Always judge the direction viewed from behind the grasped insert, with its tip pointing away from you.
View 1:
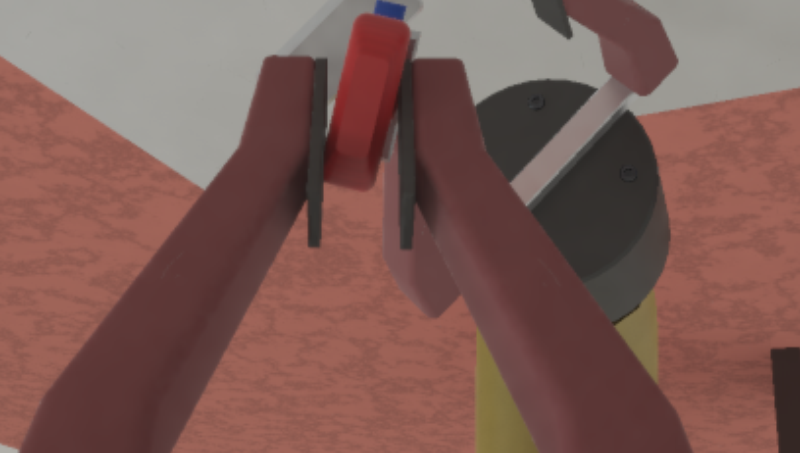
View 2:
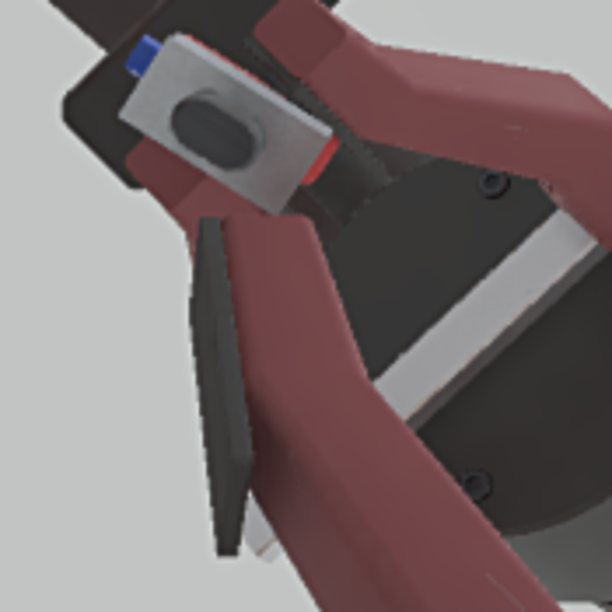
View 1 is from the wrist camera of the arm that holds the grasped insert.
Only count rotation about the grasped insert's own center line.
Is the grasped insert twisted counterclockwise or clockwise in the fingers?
clockwise

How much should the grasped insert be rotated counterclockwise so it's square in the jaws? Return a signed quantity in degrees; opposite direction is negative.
12

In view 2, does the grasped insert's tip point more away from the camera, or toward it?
toward
